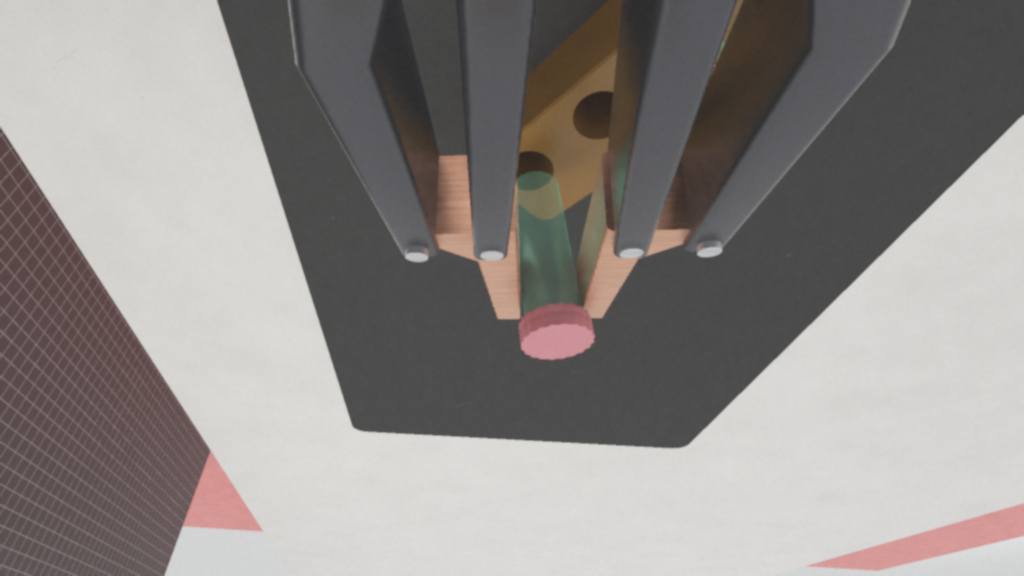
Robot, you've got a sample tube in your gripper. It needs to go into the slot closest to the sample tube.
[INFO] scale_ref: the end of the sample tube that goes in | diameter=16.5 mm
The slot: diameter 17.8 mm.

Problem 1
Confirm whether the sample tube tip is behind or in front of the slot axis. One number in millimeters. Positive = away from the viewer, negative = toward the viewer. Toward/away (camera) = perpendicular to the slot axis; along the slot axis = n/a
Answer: -1.9
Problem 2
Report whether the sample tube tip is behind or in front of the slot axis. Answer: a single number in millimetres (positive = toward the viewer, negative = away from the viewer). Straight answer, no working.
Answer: 1.9
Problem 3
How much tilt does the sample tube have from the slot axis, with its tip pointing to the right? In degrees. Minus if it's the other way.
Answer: -5
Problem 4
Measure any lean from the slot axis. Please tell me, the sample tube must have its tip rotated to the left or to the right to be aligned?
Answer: To the right.
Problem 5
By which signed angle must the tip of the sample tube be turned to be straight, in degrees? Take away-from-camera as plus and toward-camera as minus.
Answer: +4°
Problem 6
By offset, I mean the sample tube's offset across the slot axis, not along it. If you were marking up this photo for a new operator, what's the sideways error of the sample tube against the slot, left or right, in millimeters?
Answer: Right, 1.7 mm
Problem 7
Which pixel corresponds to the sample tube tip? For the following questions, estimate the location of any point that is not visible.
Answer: [534, 187]
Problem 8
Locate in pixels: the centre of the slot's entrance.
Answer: [528, 171]
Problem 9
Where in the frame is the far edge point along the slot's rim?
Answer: [529, 190]
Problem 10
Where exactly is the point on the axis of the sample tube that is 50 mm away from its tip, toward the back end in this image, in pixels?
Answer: [552, 311]
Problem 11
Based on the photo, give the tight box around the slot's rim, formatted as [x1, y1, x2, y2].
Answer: [504, 151, 553, 190]
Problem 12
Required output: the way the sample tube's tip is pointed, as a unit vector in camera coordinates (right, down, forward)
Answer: [-0.07, -0.83, 0.55]
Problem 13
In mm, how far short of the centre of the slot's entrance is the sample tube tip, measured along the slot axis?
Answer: 10.9 mm
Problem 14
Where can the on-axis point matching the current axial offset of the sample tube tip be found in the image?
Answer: [529, 191]
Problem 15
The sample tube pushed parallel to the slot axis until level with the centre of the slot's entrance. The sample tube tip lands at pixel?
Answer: [533, 167]
